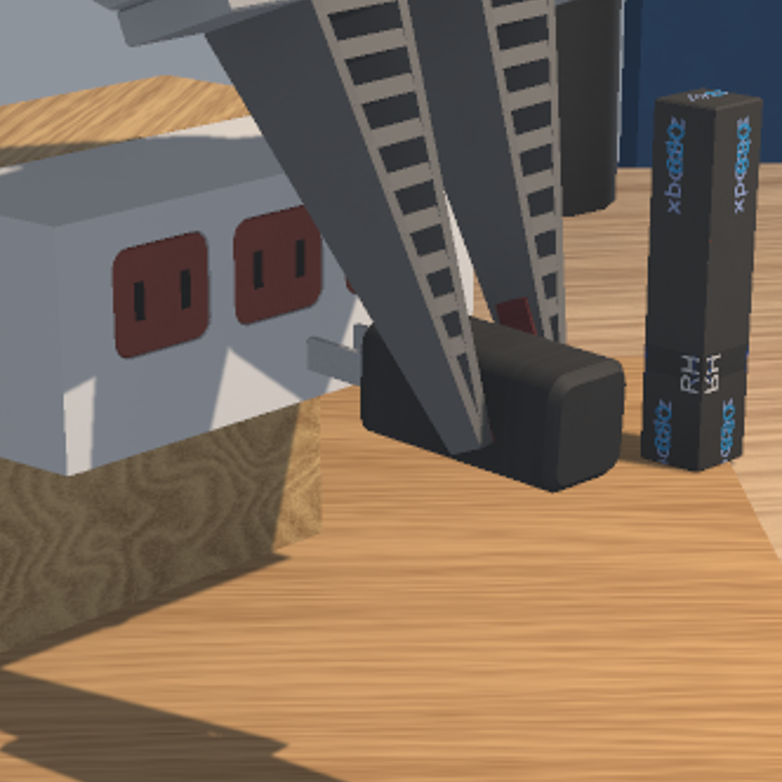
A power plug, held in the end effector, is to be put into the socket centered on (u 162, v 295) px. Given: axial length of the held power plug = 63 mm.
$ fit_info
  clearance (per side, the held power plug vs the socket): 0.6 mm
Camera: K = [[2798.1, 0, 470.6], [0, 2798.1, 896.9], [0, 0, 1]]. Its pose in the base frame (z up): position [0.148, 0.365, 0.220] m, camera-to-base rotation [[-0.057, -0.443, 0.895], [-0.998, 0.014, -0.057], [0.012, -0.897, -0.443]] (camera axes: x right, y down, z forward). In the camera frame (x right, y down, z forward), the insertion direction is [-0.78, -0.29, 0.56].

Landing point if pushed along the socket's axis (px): (204, 316)
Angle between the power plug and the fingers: 113.0°
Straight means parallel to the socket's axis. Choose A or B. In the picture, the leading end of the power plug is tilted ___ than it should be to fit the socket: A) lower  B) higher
B
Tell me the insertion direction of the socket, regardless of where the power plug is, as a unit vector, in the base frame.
[0.67, 0.74, 0.00]
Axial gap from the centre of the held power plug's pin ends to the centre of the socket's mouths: 33.4 mm
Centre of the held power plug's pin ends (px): (331, 345)
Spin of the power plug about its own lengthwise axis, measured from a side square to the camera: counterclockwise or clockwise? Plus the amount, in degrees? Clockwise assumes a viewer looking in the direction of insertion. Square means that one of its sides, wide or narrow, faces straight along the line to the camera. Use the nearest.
22.7° counterclockwise
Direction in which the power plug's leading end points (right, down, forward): [-0.76, -0.34, 0.55]
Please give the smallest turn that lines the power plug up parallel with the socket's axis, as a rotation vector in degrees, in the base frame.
[-2, 2, 2]
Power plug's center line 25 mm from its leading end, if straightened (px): (432, 369)
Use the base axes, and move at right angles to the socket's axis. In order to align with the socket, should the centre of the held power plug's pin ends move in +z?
Yes
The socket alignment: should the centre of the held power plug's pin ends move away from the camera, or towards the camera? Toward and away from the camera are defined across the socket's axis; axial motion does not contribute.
Towards
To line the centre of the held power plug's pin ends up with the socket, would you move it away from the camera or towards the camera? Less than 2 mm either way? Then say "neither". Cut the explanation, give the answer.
Towards
